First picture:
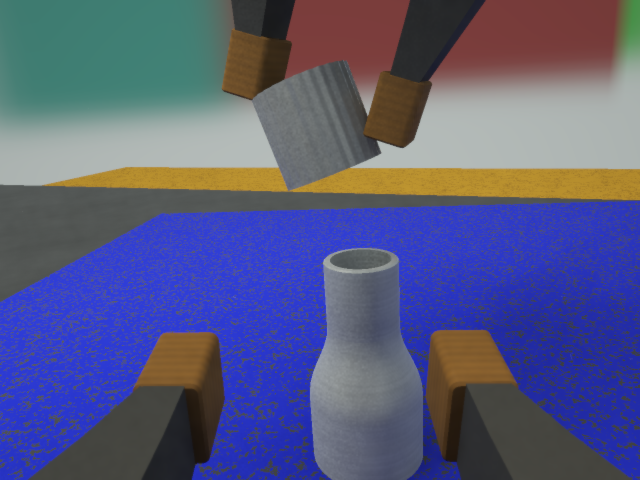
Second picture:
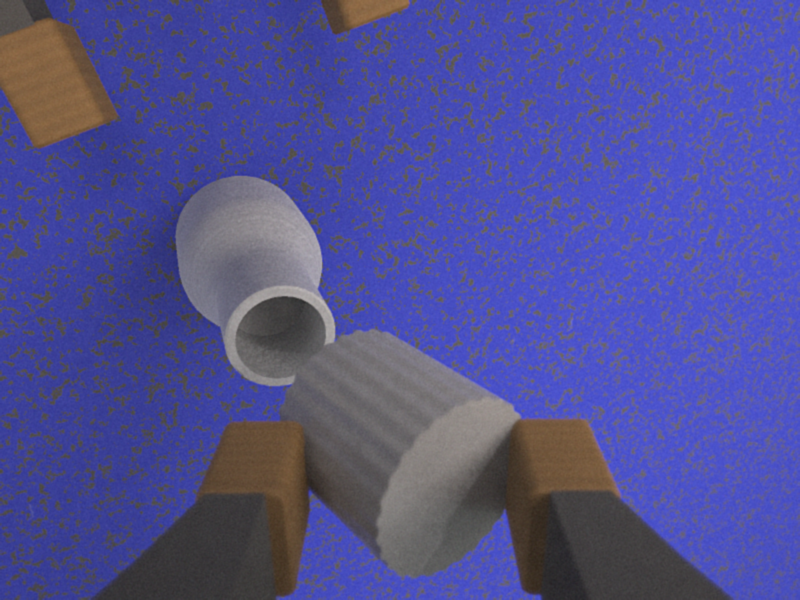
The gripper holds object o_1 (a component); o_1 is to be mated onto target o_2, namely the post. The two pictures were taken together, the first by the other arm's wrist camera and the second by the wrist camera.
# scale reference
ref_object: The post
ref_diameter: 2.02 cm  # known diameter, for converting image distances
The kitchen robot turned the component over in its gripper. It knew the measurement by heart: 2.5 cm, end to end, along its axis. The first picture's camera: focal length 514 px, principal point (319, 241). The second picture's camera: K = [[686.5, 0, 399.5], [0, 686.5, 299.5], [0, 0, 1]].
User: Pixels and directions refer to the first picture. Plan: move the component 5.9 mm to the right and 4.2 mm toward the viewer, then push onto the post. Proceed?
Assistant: No. Swing the component's rear end 18.6° to the right and 6.3° toward the viewer, pivoting on its leading end. Then make that move, and guide it straight on.
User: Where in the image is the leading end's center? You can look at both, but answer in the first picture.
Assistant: (334, 171)
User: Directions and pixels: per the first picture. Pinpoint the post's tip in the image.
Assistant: (360, 258)
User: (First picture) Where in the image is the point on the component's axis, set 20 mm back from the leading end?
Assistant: (306, 99)
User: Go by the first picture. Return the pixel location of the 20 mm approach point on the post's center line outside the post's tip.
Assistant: (357, 185)
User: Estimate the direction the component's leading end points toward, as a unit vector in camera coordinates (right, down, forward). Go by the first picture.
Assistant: [0.37, 0.92, 0.15]
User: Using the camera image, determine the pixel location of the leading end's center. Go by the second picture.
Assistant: (351, 408)
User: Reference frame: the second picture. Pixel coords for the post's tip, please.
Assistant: (281, 338)
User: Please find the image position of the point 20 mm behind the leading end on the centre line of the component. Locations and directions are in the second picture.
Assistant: (434, 471)
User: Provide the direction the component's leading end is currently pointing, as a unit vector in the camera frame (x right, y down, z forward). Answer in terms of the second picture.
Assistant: [-0.62, -0.32, 0.72]
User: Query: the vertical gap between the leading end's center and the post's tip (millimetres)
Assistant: 23.1 mm
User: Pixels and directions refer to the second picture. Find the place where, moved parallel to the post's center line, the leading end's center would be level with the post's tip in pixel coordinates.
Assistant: (319, 344)
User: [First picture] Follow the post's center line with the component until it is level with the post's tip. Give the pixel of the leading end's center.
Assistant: (338, 254)
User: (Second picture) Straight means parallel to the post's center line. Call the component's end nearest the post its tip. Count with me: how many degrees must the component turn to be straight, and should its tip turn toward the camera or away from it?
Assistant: 6.8 degrees, away from the camera.
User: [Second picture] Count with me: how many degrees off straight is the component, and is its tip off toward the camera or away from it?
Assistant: 6.8 degrees, toward the camera.
